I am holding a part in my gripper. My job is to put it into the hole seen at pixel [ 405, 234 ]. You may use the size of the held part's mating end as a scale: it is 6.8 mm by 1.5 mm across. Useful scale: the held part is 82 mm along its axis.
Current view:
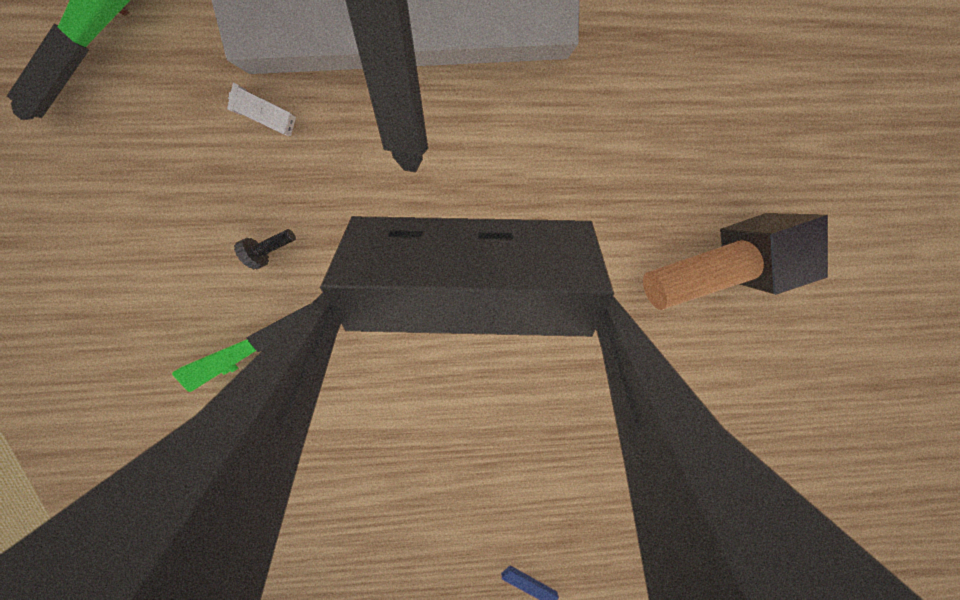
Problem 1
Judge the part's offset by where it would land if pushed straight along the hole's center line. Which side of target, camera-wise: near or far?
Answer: Far.

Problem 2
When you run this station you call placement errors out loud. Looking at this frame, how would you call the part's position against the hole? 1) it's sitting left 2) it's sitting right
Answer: 2

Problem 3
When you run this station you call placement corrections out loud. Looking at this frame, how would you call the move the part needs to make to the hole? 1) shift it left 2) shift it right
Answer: 1

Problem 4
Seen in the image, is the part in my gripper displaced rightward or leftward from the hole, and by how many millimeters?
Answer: Rightward, 3.9 mm

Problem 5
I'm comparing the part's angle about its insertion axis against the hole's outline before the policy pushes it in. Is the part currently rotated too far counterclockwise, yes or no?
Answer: No.
